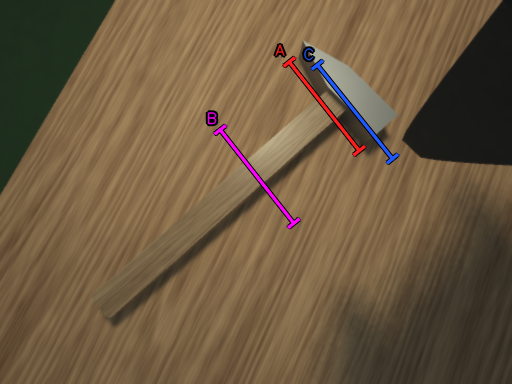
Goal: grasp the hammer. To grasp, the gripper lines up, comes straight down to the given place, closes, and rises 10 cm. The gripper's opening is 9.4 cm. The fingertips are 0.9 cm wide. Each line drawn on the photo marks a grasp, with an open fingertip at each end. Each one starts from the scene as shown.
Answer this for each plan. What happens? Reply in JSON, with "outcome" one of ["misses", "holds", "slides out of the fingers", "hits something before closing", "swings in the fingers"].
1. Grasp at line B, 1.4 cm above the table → {"outcome": "swings in the fingers"}
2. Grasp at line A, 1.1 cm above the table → {"outcome": "holds"}
